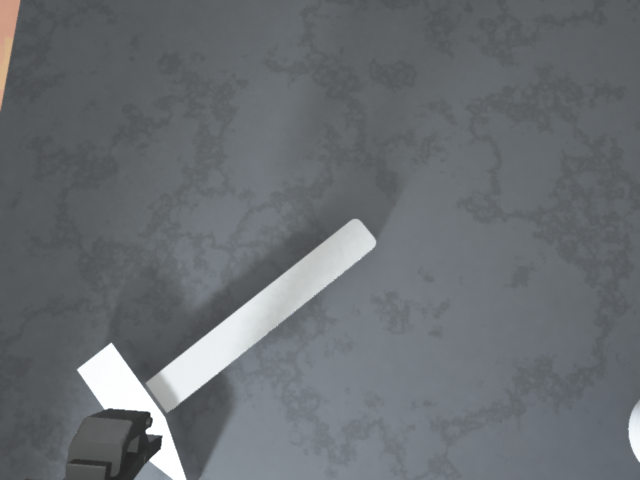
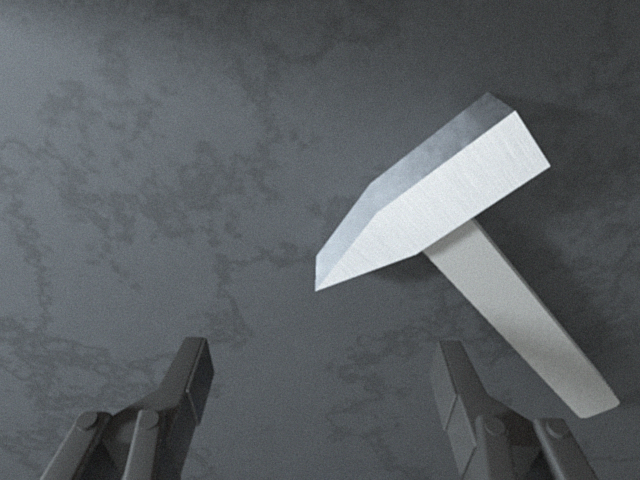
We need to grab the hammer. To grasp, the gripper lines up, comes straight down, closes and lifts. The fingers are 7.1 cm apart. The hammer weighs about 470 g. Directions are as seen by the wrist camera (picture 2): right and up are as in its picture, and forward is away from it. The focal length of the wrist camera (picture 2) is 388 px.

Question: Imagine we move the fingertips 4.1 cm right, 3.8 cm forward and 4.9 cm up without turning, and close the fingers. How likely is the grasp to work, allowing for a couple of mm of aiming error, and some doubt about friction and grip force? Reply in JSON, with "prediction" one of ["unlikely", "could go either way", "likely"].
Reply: {"prediction": "could go either way"}

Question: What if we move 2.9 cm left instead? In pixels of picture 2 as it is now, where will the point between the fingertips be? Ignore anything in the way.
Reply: [229, 357]

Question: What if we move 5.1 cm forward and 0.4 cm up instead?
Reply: [321, 315]

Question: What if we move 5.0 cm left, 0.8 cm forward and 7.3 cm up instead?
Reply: [175, 136]

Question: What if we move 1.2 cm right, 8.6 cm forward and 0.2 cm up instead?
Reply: [343, 305]

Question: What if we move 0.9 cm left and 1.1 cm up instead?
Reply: [294, 323]

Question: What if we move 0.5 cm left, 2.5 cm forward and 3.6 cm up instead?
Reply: [309, 242]

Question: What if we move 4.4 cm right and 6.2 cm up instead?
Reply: [458, 161]

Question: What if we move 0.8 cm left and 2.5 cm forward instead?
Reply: [301, 337]
